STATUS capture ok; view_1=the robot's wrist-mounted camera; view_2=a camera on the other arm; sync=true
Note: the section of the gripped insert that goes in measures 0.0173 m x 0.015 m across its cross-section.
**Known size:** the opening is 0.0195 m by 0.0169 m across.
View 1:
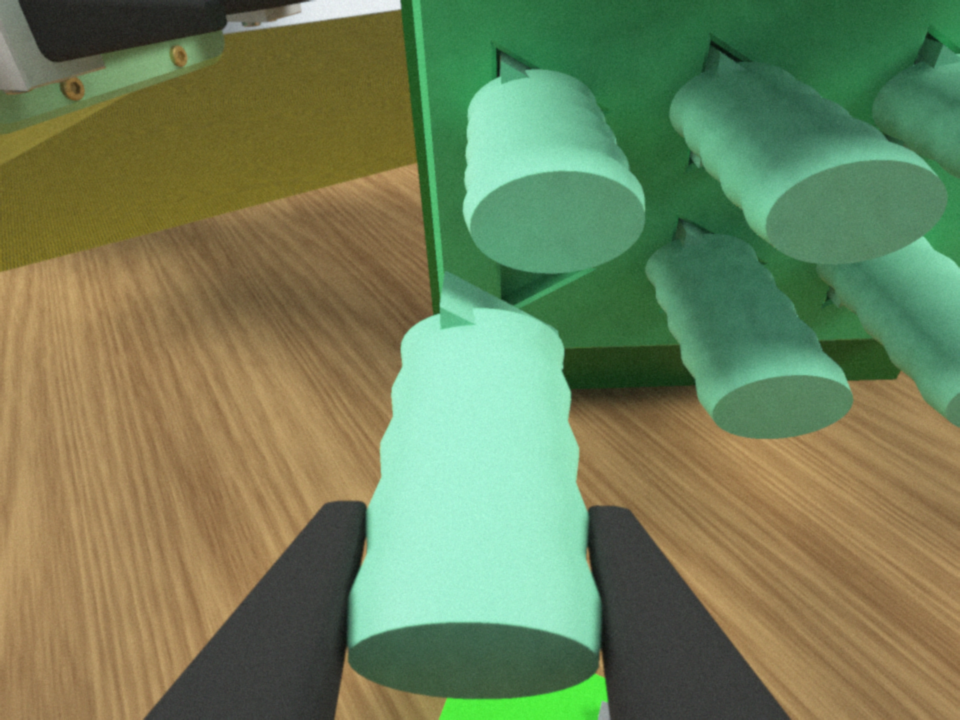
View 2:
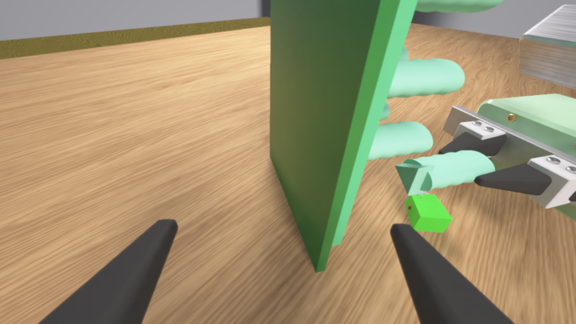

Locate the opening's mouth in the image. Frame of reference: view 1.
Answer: (530, 270)

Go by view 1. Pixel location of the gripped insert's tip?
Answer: (483, 325)

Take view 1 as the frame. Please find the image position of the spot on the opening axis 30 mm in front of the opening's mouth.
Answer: (543, 372)

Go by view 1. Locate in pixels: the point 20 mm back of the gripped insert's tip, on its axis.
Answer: (480, 430)

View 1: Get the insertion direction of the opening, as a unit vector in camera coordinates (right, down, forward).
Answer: [-0.01, -0.62, 0.78]

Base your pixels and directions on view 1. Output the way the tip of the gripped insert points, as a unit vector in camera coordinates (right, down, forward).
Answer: [0.01, -0.61, 0.79]

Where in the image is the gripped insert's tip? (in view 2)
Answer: (406, 176)

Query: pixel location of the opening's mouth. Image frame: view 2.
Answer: (334, 192)

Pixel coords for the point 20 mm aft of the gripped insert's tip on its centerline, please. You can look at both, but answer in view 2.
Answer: (439, 170)

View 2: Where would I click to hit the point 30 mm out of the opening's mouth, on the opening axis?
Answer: (384, 182)

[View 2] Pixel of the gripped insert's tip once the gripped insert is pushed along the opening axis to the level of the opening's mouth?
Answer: (346, 187)

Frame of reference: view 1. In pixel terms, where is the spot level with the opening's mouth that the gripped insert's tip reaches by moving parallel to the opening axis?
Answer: (482, 216)

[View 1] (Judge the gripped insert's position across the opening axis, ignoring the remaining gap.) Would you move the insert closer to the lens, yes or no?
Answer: No

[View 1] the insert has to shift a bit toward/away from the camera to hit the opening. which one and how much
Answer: away, 11.9 mm

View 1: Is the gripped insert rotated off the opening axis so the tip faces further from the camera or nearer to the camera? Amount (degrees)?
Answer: 1.1° further

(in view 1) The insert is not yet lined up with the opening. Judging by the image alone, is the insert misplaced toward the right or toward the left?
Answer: Toward the left

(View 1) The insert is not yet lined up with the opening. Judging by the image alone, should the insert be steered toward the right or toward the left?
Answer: Toward the right

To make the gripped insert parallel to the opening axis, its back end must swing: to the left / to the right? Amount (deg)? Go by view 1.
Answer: 1.1° right

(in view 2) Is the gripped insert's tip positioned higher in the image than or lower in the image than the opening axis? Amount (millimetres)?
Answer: 1.2 mm higher

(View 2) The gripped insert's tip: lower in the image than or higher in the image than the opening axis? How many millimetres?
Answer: 1.2 mm higher

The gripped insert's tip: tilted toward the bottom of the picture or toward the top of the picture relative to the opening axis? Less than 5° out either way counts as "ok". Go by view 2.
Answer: ok
